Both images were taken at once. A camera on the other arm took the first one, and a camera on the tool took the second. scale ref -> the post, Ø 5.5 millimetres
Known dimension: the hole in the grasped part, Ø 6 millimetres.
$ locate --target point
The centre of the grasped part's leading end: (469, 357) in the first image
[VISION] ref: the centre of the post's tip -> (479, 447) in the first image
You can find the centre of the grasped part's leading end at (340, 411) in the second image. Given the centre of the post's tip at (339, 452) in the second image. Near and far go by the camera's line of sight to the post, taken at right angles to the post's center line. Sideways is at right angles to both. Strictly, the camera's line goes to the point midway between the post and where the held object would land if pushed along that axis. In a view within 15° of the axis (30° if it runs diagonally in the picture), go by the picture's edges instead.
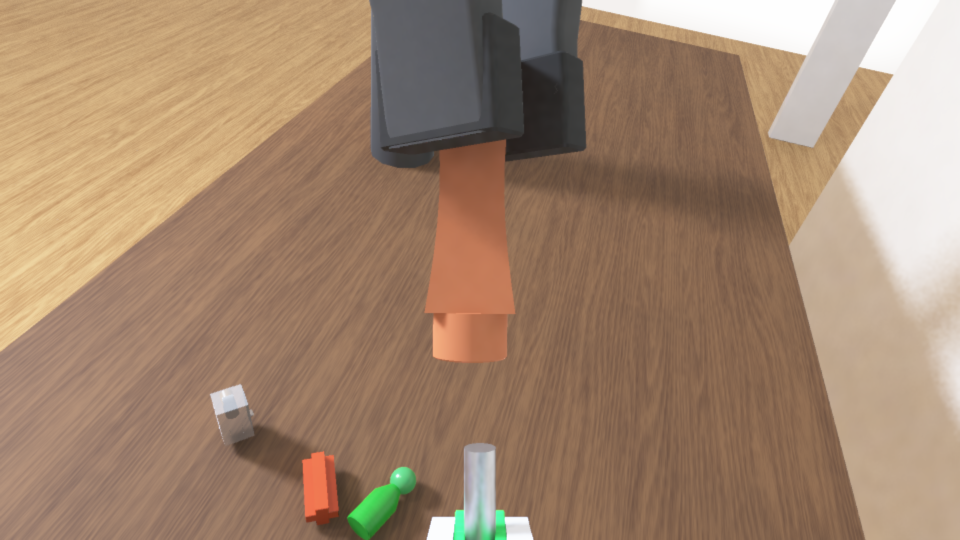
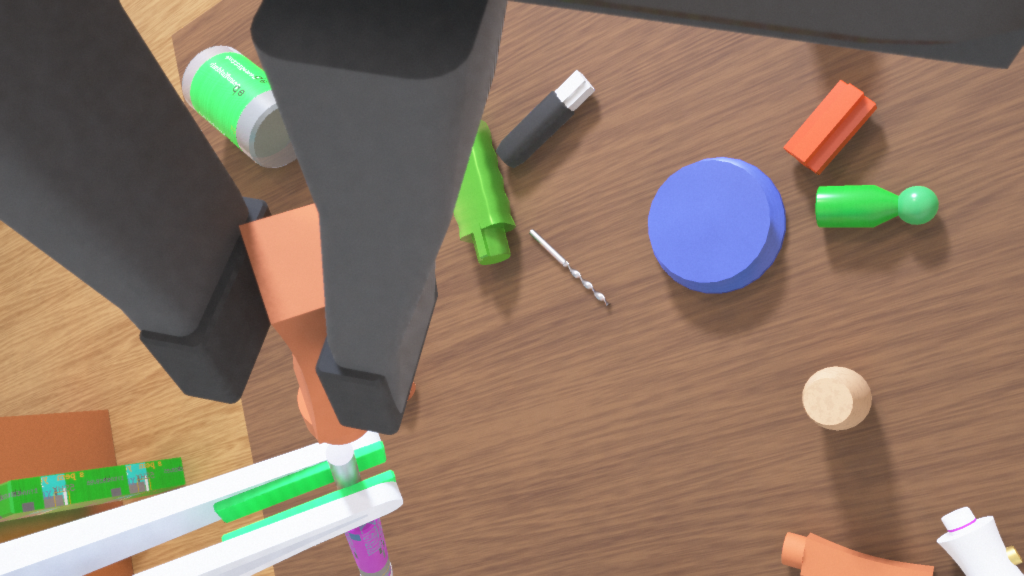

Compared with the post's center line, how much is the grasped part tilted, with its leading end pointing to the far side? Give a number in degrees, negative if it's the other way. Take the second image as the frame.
1
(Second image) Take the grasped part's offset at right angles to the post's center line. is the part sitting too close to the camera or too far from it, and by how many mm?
too far from the camera, 2 mm
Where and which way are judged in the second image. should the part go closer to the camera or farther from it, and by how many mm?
closer to the camera, 2 mm
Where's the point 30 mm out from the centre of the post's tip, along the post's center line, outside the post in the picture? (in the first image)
(479, 275)
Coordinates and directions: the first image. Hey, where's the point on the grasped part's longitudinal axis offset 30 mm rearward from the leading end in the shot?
(472, 189)
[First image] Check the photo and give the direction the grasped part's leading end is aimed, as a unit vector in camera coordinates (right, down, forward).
[-0.01, 1.00, 0.00]
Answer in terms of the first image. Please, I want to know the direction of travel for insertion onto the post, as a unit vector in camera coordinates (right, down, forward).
[0.00, 1.00, -0.01]
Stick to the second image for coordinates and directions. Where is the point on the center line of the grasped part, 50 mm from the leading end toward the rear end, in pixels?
(301, 278)
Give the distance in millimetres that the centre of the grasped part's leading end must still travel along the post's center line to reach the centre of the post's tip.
15 mm
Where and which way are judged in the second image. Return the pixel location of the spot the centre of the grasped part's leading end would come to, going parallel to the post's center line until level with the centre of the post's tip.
(348, 439)
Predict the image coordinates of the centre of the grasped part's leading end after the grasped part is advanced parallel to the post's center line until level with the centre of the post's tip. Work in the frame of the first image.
(469, 443)
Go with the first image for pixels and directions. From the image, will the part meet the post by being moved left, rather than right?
No
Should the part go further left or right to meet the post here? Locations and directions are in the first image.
right
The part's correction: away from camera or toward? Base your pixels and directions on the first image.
Toward the camera.
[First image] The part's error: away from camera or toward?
Away from the camera.
